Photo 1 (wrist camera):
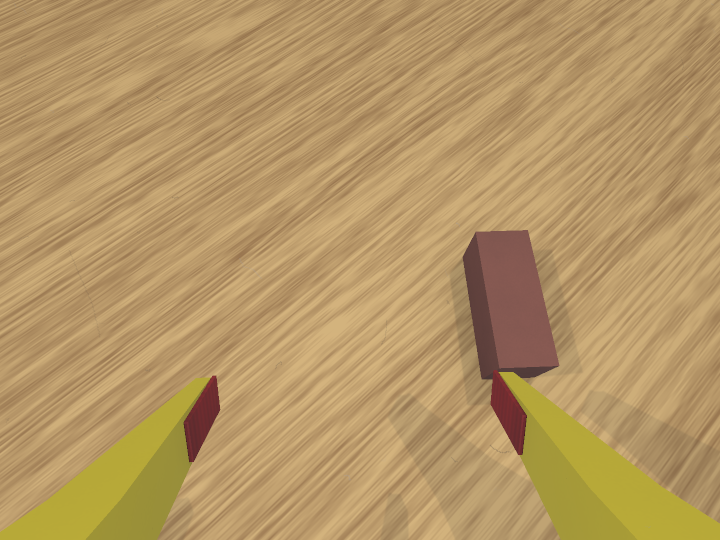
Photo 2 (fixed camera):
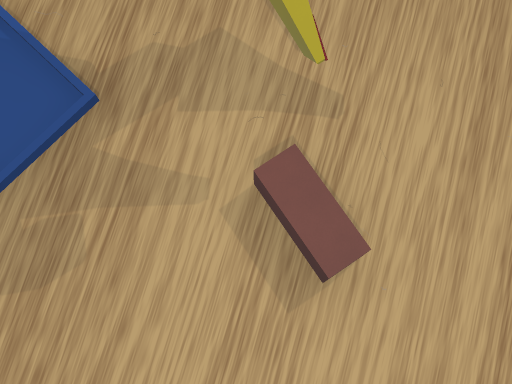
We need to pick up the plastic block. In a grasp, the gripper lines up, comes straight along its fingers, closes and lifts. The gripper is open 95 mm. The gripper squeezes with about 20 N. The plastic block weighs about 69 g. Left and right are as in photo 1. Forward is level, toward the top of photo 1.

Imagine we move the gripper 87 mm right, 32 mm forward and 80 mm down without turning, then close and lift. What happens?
It's held firmly, and lifts cleanly.
